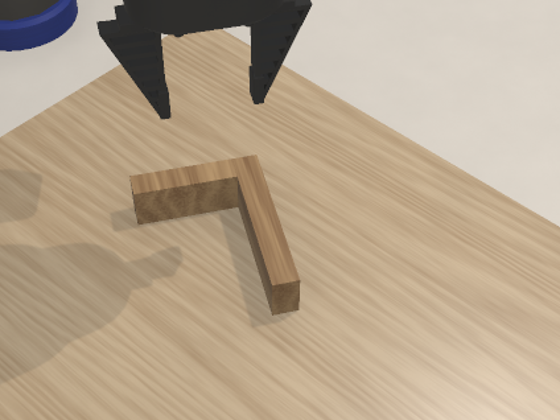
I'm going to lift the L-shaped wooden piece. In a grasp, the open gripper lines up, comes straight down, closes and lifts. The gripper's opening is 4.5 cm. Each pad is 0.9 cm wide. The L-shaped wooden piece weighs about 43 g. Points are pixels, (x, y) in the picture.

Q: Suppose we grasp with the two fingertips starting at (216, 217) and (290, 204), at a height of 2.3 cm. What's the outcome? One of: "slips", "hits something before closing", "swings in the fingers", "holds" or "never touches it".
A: holds
